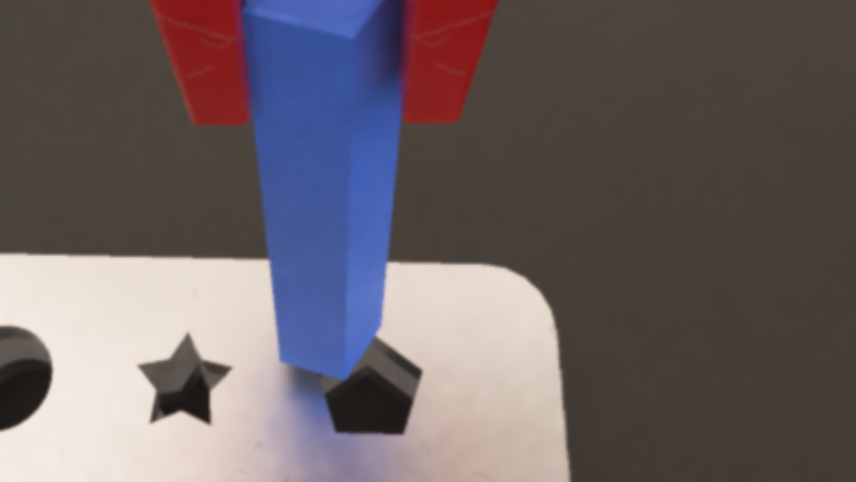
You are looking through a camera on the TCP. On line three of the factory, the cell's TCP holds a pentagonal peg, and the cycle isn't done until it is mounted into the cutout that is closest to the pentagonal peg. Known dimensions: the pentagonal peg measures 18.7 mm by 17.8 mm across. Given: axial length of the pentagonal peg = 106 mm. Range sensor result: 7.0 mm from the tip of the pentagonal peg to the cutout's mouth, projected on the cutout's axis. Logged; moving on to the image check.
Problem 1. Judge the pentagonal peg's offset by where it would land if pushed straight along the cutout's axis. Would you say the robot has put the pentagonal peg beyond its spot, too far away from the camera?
Yes
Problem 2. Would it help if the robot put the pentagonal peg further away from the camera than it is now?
No
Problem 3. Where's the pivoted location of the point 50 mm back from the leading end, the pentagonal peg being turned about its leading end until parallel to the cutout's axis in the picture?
(323, 208)
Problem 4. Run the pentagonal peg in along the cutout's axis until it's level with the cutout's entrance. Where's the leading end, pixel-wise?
(325, 342)
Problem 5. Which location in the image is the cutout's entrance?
(369, 386)
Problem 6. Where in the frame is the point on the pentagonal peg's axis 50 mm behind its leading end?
(323, 202)
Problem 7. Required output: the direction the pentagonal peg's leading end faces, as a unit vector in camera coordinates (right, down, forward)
[0.02, 0.58, 0.81]
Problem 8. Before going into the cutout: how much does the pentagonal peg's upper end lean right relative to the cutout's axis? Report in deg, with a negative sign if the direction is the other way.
-0.2
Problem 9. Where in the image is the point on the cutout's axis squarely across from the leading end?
(370, 374)
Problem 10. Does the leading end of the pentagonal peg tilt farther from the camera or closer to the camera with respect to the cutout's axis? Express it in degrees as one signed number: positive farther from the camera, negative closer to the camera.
-1.1
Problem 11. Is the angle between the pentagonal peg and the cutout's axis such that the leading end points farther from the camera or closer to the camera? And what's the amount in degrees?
closer, 1.1°
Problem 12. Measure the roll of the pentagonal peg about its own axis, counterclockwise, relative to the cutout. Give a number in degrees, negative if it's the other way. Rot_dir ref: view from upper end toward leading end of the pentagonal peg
-15.1
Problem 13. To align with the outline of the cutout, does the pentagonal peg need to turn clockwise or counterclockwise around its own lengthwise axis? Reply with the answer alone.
counterclockwise
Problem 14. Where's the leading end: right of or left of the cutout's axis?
left
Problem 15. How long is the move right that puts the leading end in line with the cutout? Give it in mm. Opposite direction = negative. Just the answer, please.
8.2
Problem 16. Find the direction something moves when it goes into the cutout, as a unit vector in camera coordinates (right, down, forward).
[0.02, 0.57, 0.82]
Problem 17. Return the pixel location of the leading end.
(325, 328)
